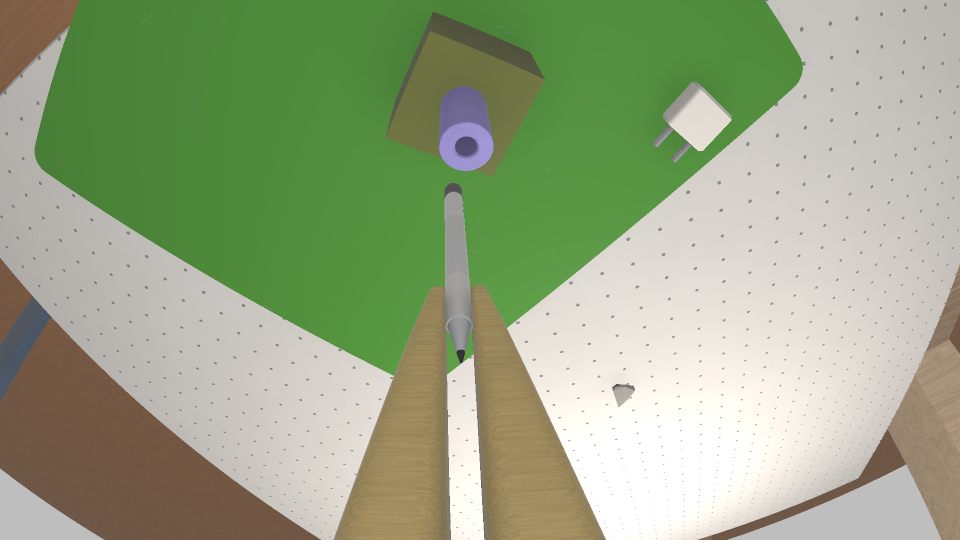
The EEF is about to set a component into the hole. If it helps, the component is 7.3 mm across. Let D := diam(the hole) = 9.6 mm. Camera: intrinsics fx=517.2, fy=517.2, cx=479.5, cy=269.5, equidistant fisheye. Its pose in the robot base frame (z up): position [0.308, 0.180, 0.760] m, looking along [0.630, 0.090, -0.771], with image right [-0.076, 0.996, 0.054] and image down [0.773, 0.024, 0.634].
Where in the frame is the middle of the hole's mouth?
(466, 147)

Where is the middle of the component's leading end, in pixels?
(453, 190)

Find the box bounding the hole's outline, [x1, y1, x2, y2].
[455, 137, 477, 157]

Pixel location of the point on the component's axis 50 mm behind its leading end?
(455, 245)

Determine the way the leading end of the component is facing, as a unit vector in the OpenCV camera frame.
[-0.06, -0.51, 0.86]

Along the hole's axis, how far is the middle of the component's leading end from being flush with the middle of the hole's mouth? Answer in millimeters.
10 mm

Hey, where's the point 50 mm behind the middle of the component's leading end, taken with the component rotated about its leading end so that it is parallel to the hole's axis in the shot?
(455, 263)

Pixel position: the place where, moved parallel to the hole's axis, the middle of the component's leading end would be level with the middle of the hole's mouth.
(452, 178)

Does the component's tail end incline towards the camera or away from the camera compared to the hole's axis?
towards

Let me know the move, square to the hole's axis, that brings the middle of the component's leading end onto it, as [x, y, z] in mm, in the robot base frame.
[-15.4, 4.9, 0.0]

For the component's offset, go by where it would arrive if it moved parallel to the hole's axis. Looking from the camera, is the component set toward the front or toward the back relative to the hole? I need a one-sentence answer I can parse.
It is set toward the back.

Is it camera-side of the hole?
No.

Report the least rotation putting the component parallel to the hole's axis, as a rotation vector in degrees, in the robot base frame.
[0, 9, 0]

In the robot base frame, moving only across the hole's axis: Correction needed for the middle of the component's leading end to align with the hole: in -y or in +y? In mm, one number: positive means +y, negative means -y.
5

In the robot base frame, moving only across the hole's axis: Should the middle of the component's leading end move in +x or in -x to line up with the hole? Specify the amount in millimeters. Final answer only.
-x, 15 mm
